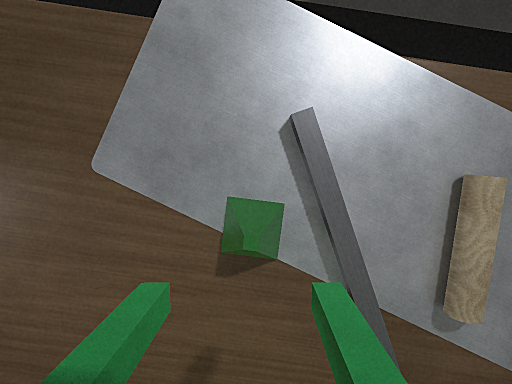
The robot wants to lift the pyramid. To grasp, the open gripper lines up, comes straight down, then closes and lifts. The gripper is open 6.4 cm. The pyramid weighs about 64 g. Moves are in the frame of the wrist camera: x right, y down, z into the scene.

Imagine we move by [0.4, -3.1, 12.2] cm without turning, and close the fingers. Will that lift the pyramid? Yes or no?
No
